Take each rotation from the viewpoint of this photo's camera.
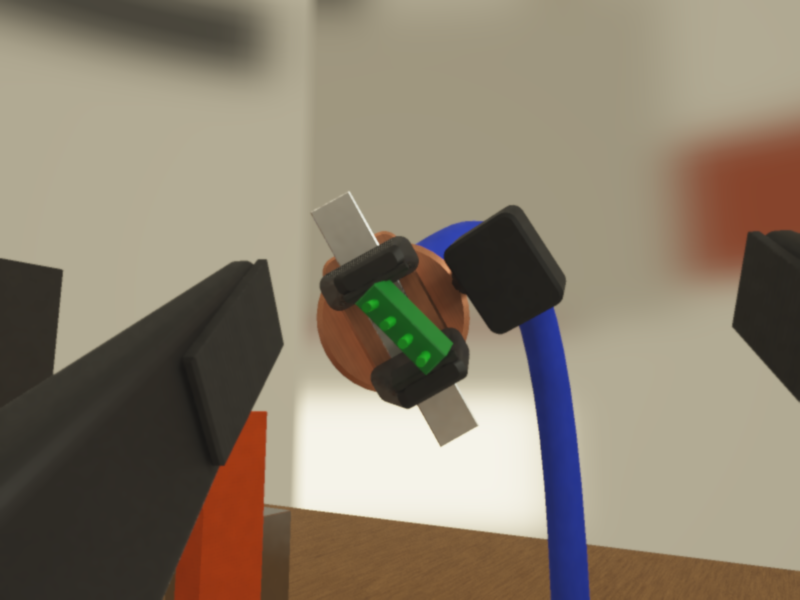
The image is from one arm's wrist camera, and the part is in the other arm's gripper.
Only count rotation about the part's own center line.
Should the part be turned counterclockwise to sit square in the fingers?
no
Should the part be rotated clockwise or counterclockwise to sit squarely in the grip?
clockwise
